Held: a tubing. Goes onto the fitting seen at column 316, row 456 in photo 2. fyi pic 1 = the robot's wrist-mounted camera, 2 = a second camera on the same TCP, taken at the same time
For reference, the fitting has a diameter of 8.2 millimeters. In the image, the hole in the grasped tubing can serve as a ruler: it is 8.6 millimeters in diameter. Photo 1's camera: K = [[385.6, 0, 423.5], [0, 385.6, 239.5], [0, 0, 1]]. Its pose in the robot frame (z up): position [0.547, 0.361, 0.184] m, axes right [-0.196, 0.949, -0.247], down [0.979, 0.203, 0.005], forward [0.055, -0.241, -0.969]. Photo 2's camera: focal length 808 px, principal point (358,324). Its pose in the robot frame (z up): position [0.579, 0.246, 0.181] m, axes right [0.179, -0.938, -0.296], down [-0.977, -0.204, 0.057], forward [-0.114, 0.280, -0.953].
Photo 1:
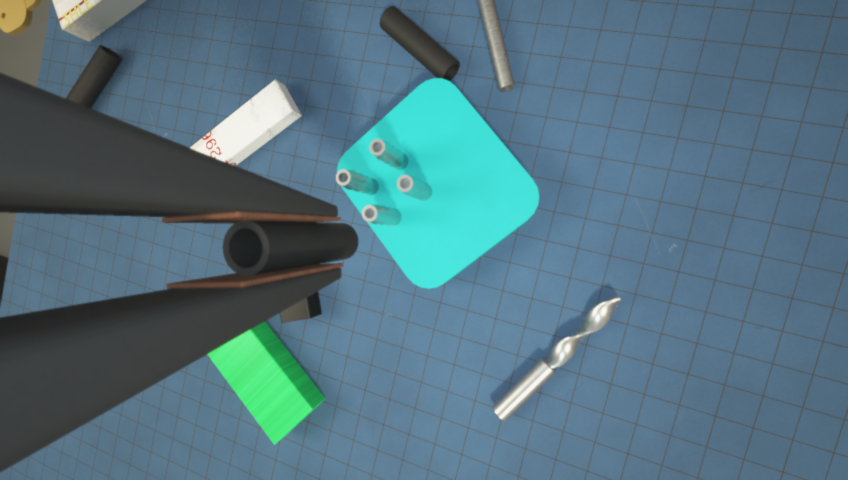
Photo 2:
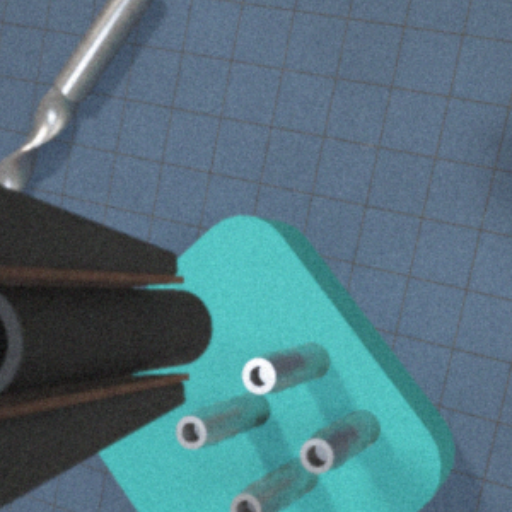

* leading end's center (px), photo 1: (342,241)
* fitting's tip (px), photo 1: (343,177)
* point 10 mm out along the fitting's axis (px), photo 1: (331,173)
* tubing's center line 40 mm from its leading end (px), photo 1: (255,247)
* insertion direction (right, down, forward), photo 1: [0.25, 0.00, 0.97]
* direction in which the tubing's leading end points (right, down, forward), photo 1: [0.27, -0.03, 0.96]
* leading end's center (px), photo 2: (178,327)
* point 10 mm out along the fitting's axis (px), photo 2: (296,468)
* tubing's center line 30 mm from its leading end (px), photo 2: (54,336)
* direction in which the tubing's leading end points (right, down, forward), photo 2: [0.27, -0.03, 0.96]
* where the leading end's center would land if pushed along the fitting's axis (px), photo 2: (251,318)
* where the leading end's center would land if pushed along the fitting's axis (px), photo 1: (372,240)

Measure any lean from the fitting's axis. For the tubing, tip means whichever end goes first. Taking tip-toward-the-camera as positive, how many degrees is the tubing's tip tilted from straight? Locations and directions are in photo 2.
-2 degrees

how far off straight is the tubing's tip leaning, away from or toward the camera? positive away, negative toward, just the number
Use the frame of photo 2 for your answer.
+2°

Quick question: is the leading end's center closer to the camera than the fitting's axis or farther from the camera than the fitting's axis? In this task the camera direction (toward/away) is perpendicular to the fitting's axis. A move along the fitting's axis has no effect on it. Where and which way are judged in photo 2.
farther

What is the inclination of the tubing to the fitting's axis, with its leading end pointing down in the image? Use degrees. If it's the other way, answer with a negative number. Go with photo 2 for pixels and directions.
1

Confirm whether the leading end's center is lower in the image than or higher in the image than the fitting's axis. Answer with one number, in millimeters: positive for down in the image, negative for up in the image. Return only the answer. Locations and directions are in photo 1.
22.3

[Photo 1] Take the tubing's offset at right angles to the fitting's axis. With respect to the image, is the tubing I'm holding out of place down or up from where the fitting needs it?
down
